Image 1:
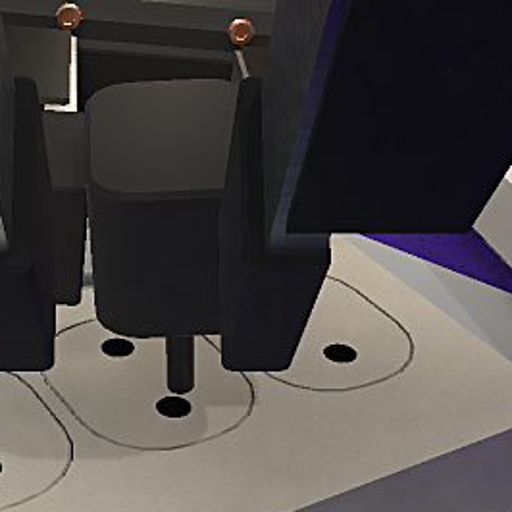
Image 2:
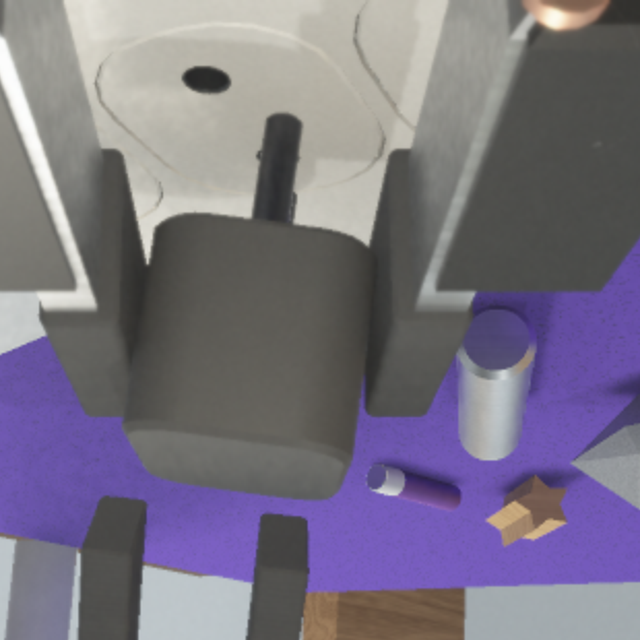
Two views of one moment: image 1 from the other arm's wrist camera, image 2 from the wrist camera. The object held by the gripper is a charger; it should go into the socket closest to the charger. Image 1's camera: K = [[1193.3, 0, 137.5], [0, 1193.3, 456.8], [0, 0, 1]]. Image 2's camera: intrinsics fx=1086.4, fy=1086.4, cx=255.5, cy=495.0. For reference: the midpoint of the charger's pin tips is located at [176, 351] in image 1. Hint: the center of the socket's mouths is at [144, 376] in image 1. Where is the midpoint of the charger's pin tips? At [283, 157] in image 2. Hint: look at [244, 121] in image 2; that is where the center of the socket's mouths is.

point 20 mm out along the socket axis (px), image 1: [149, 273]
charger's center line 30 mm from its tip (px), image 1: [173, 191]
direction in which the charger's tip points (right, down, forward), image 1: [0.04, 0.74, 0.67]
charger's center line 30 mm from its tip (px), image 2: [249, 391]
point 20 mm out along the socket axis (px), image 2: [233, 270]
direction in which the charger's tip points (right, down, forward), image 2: [0.14, -0.98, 0.16]
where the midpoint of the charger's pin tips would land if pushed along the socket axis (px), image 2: [285, 122]
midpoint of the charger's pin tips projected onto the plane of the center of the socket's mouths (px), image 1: [175, 375]
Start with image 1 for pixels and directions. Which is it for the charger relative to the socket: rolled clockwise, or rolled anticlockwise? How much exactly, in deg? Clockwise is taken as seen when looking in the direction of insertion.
clockwise, 27°
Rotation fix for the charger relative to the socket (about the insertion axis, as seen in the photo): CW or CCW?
CCW
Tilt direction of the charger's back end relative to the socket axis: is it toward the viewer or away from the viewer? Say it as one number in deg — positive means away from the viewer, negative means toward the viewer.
-3
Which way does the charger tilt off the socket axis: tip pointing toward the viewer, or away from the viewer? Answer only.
away
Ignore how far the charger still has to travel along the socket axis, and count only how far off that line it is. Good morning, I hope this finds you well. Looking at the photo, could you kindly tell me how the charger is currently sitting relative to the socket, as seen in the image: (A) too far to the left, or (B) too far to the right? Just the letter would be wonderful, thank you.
B
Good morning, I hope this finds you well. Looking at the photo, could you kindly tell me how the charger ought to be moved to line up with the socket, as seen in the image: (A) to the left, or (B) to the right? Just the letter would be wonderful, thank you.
A
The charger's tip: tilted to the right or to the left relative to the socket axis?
right
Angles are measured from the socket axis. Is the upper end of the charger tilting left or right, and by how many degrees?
Left, 4 degrees
